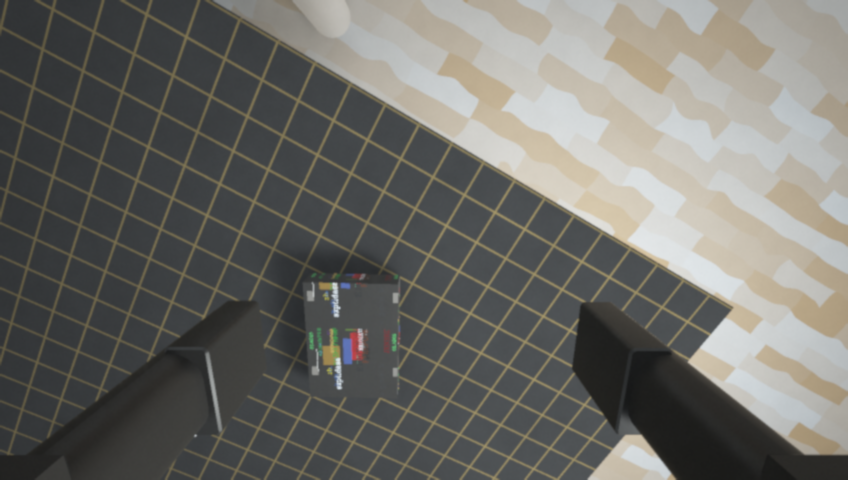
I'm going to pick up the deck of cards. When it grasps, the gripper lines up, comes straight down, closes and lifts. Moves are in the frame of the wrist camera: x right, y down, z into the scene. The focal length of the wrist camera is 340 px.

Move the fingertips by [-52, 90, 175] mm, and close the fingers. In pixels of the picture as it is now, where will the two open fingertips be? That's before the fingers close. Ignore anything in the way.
[300, 385] and [418, 385]

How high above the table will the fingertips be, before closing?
5 mm

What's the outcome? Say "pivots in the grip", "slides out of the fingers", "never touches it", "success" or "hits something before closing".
success

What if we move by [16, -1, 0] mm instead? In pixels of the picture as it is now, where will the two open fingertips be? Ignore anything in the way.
[315, 332] and [626, 333]

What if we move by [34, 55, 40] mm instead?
[386, 437] and [611, 437]

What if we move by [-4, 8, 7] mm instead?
[261, 353] and [555, 354]

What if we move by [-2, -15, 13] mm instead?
[275, 281] and [553, 282]
